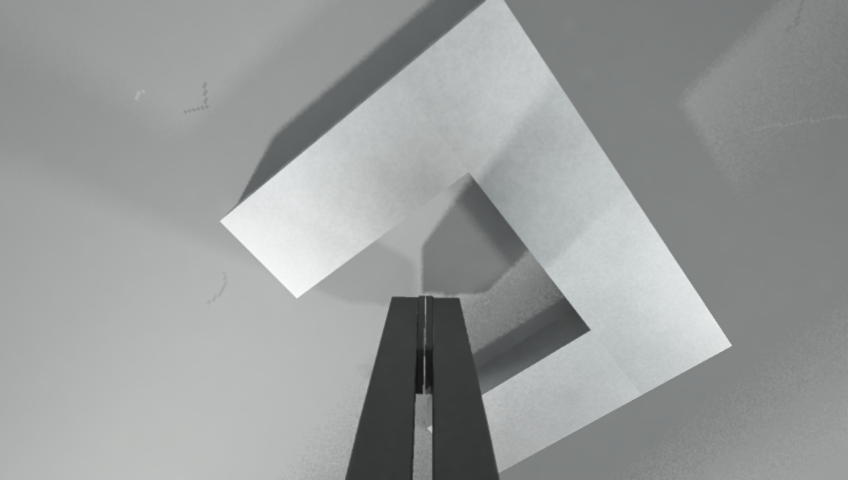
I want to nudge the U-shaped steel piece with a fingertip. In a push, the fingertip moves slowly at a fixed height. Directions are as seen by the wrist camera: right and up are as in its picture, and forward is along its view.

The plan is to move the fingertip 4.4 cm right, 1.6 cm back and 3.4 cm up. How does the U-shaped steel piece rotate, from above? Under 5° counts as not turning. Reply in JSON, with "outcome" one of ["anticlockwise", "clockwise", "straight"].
{"outcome": "straight"}
